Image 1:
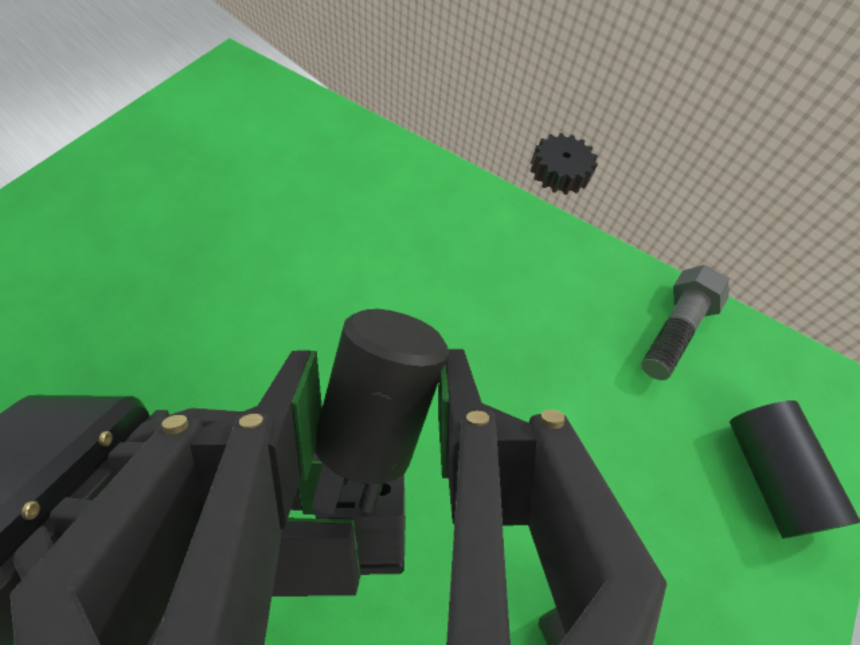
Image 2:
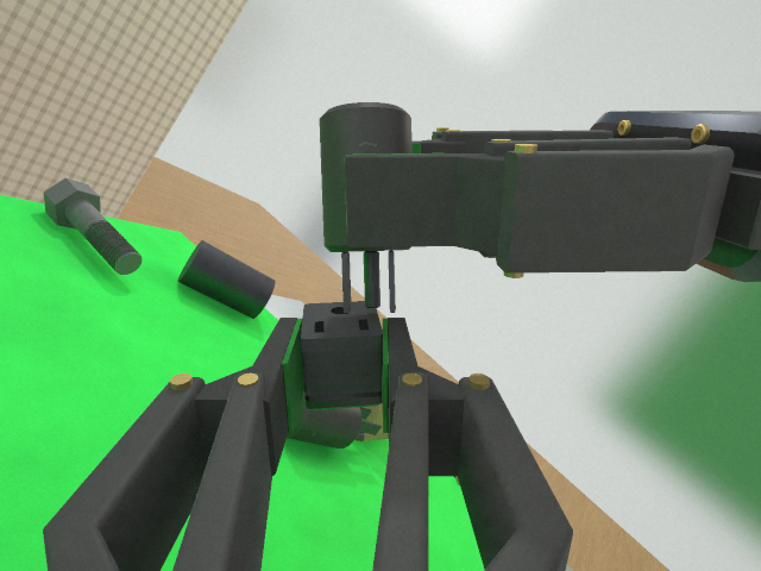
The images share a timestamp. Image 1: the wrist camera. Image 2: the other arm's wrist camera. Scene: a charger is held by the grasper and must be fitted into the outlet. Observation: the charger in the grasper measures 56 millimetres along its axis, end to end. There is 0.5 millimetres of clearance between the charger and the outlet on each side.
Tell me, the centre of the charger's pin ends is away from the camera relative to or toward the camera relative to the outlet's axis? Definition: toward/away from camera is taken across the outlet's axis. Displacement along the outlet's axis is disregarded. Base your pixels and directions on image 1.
toward
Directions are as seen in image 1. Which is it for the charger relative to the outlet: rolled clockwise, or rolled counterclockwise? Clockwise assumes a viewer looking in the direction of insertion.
clockwise
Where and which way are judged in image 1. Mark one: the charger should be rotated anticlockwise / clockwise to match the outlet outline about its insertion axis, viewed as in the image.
anticlockwise
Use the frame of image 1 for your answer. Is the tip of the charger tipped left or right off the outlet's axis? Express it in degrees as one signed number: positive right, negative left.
-16
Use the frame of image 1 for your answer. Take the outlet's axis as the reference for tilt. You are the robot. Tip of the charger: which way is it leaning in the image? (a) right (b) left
b
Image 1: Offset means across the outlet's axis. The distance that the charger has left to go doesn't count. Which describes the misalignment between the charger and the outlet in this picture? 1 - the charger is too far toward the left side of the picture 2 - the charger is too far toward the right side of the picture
1
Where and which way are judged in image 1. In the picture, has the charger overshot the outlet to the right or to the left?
It has overshot to the left.
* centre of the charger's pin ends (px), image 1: [346, 501]
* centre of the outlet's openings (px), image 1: [362, 489]
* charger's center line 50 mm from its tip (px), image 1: [392, 350]
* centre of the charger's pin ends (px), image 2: [371, 310]
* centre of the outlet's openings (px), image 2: [340, 318]
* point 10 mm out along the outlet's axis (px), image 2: [339, 286]
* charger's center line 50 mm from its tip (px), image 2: [365, 135]
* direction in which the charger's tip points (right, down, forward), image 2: [0.03, 1.00, 0.06]
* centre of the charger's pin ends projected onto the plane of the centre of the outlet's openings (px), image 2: [371, 321]
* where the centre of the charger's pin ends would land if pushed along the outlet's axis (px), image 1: [347, 511]
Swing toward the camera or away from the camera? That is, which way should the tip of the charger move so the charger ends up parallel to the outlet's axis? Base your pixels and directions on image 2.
away
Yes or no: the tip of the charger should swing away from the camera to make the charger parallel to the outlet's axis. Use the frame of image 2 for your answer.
yes
